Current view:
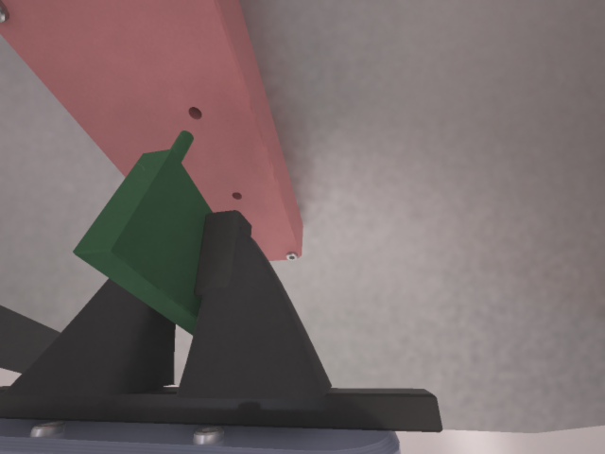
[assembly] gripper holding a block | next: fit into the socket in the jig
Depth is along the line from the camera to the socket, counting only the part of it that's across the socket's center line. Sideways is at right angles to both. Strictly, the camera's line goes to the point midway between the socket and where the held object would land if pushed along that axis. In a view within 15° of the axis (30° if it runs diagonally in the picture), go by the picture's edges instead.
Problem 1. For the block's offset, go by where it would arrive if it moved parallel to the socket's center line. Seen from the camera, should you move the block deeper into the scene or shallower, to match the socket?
Deeper

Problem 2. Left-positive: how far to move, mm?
2 mm

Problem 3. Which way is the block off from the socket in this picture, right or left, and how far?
Right, 2 mm

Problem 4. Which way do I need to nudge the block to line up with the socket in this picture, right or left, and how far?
Left, 2 mm
